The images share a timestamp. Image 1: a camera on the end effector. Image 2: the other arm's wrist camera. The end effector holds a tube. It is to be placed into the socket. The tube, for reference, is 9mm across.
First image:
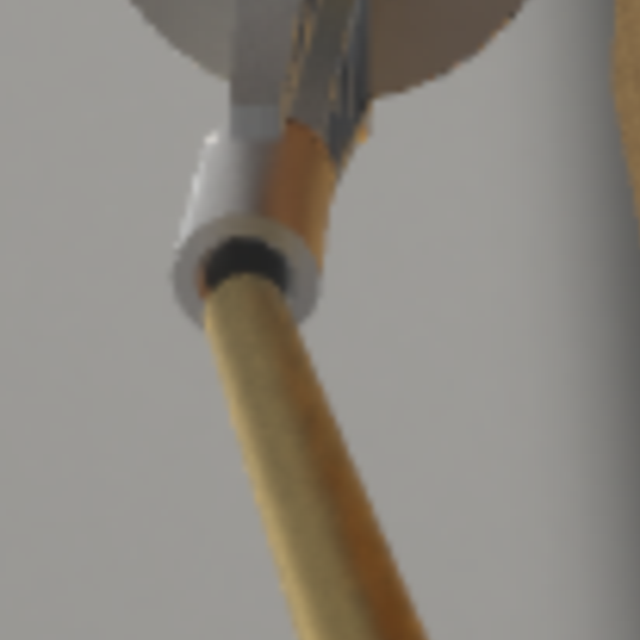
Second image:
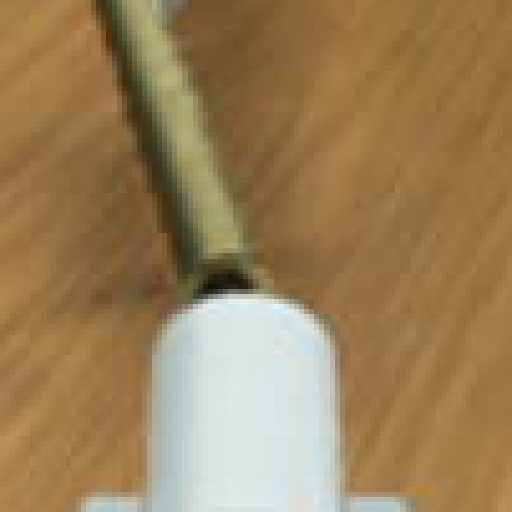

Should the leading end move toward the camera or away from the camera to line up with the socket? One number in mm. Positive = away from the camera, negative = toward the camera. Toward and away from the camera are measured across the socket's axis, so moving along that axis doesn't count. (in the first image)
2
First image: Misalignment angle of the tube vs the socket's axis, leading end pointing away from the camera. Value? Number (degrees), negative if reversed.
12.4
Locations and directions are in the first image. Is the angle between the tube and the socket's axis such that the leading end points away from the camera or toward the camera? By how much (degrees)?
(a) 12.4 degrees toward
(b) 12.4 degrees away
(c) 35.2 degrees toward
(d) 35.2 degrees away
b
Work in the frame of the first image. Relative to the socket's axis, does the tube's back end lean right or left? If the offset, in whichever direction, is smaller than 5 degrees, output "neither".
Right
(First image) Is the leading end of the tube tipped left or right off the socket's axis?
Left
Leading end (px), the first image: [246, 315]
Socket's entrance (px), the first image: [245, 280]
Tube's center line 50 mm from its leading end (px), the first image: [314, 508]
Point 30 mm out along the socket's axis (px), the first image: [217, 426]
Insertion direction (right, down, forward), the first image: [0.01, -0.38, 0.93]
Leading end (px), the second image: [226, 296]
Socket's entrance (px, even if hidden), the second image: [243, 364]
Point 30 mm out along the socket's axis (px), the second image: [243, 165]
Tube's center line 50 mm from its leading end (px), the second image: [158, 99]
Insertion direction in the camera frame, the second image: [0.00, 0.49, -0.87]
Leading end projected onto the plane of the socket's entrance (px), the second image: [225, 373]
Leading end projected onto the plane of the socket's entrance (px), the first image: [255, 267]
